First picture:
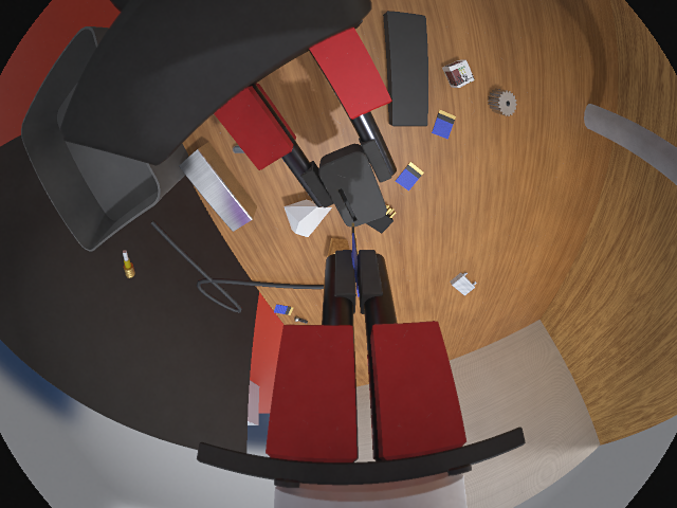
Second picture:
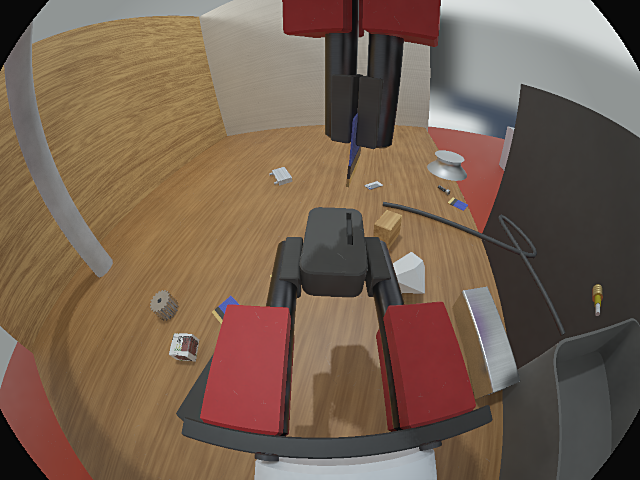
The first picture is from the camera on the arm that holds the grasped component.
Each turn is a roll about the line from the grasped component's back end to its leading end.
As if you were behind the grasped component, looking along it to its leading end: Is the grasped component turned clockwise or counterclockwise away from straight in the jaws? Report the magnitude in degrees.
counterclockwise, 8 deg
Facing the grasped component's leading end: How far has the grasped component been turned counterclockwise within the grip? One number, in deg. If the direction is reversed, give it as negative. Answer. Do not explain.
-8
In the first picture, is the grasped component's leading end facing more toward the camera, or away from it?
away
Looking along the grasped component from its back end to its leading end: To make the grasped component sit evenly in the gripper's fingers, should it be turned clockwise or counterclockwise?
clockwise
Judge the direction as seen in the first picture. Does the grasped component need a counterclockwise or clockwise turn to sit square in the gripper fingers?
clockwise
